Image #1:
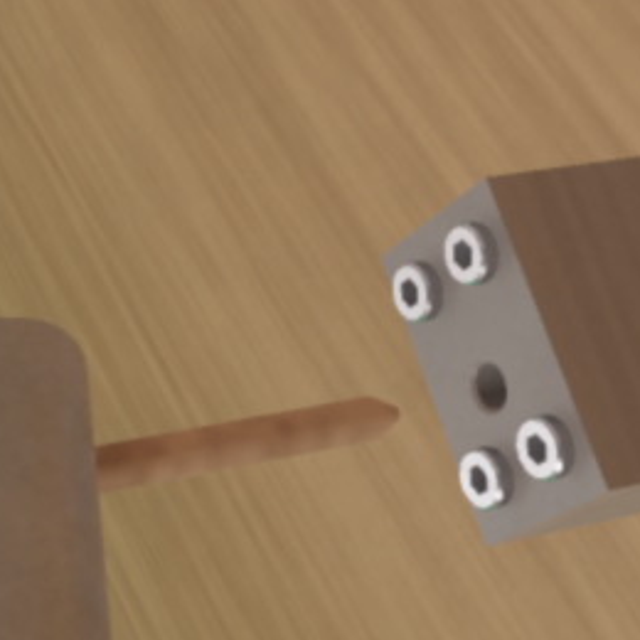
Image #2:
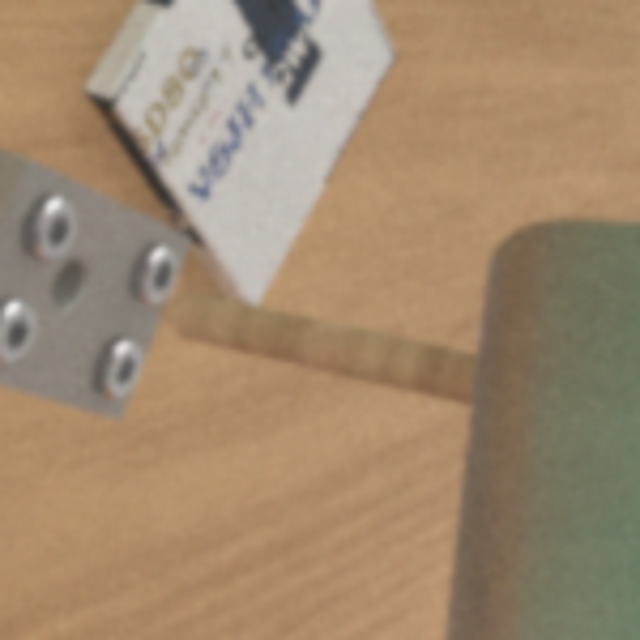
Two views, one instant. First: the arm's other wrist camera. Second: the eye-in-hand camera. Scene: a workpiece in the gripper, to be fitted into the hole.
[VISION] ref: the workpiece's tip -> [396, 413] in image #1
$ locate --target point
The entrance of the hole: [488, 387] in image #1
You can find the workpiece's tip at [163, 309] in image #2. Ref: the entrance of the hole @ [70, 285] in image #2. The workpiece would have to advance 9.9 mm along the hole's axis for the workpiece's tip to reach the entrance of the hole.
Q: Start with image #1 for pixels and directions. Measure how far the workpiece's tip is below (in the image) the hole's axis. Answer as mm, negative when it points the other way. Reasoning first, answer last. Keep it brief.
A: Leading end at [396, 413], hole at [488, 387]
Gap along the axis ≈ 9.9 mm
Pushed straight in, it lands at [486, 396]
Its miss has a component of 9.4 px down in the image
Scale that way ≈ 11.01 px/mm
Offset = 9.4 / 11.01 = 0.9 mm
Final answer: +0.9
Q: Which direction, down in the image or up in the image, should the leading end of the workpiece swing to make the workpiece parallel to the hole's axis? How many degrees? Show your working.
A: Leading end at [396, 413]
20 mm back along its center line: [193, 451]
If it were straight, that would be at [204, 449]
The difference has a component of 0.8 px down in the image
At about 11.64 px/mm, that's 0.8 / 11.64 = 0.1 mm
Its rear end leans asin(0.1 / 20) = 0° that way
Final answer: 0°
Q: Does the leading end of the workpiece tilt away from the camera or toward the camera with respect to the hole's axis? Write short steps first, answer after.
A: Leading end at [396, 413]
20 mm back along its center line: [193, 451]
If it were straight, that would be at [204, 449]
The difference has a component of 12.3 px away from the camera
At about 5.68 px/mm, that's 12.3 / 5.68 = 2.2 mm
Its rear end leans asin(2.2 / 20) = 6° that way, so its leading end points toward the camera
Final answer: Toward
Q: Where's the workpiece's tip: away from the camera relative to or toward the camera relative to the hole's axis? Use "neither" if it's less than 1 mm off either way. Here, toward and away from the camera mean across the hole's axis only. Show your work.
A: Image #1: leading end at [396, 413], hole at [488, 387]
Image #2: leading end at [163, 309], hole at [70, 285]
Let g be the gap along the axis, d the offset away from image #1's camera, and s the offset downward in image #1
s ≈ 0.9 mm
In image #1 it looks 8.2 mm out along the axis: 0.79 g + 0.61 d = 8.2
In image #2 it looks -0.7 mm across the axis (down is positive): -0.97 d - 0.24 s = -0.7
Solving: g = 10.0 mm, d = 0.5 mm
Final answer: neither
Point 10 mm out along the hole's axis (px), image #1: [397, 403]
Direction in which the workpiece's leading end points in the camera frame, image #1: [0.95, -0.14, 0.26]
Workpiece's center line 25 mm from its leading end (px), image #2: [428, 369]
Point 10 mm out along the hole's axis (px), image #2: [164, 319]
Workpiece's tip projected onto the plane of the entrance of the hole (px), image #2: [69, 276]
